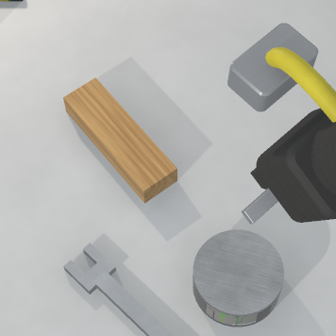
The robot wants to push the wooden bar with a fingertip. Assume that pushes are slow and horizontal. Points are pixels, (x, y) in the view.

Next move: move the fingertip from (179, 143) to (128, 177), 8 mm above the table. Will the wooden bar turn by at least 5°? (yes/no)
yes

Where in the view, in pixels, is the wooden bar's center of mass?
(119, 138)

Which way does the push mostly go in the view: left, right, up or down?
left
